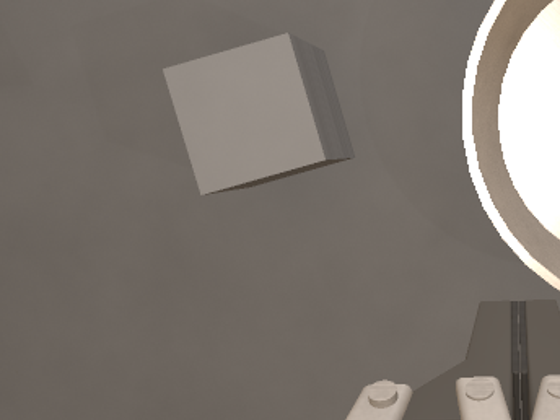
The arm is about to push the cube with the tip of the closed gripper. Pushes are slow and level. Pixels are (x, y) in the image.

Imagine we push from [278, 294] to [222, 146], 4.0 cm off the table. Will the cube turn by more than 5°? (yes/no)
yes
